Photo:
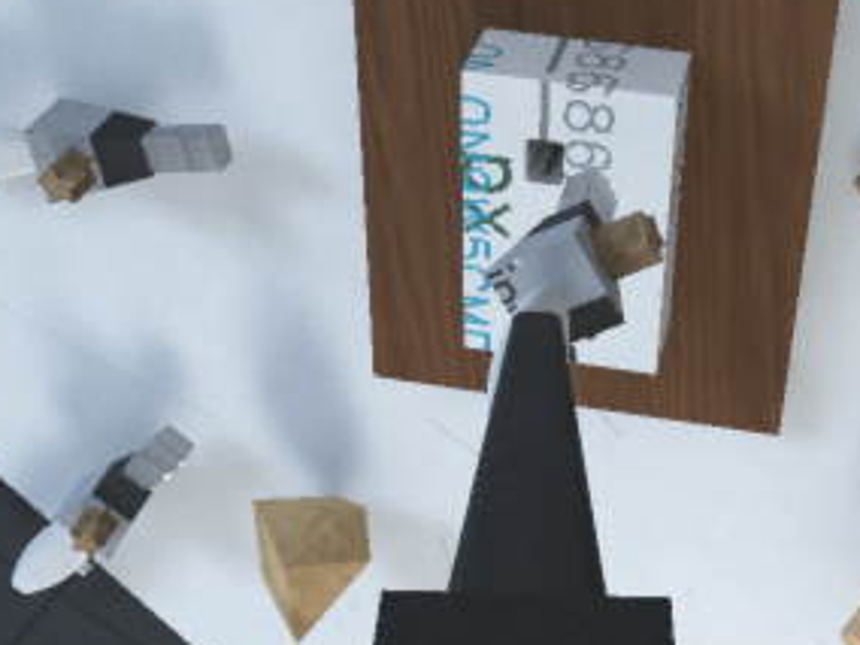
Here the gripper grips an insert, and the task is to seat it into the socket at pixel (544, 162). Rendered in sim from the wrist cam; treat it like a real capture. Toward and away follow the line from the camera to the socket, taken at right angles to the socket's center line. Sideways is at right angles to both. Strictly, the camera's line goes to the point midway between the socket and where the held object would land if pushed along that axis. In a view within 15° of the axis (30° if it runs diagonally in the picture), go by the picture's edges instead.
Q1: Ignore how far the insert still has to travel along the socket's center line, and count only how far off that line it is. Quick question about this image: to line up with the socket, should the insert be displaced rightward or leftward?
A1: It should be displaced leftward.
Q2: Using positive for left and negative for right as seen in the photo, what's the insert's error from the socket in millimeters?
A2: -7 mm
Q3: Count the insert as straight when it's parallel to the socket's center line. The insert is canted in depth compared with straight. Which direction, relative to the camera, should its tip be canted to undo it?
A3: Toward the camera
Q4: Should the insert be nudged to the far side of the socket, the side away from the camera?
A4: Yes
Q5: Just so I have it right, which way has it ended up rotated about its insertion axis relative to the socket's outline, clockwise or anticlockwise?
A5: Anticlockwise
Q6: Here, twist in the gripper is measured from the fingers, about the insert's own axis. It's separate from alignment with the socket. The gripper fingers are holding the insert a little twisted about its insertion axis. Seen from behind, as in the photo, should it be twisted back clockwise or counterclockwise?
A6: Clockwise
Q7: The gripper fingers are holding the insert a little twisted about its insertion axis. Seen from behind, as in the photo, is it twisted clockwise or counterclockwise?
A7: Counterclockwise
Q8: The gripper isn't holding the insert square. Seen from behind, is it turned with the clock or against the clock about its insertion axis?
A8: It's turned against the clock.
